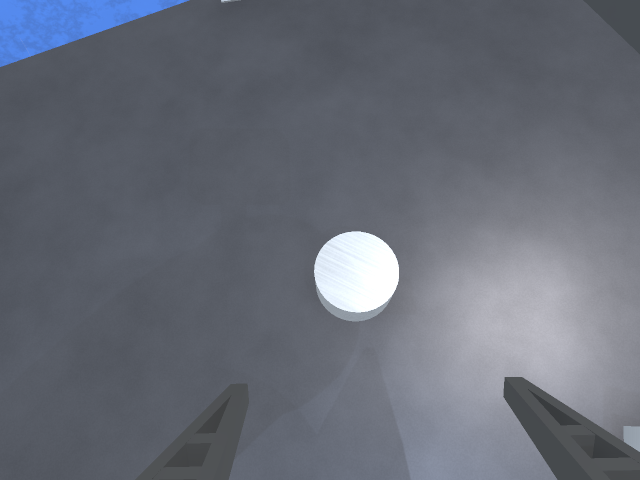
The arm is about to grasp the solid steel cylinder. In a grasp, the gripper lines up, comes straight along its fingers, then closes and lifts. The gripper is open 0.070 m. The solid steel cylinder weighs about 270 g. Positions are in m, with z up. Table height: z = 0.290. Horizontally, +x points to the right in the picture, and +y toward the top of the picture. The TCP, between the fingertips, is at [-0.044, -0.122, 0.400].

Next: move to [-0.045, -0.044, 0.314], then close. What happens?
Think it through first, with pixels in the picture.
Open fingertips: [286, 245] and [417, 241]
Their height above the table: 0.024 m
Way in: clear.
The fingers overlap it by 0.001 m from their tips.
They meet a corner or a slope.
That's too steep for friction to hold.
Answer: It slips out as the fingers close.
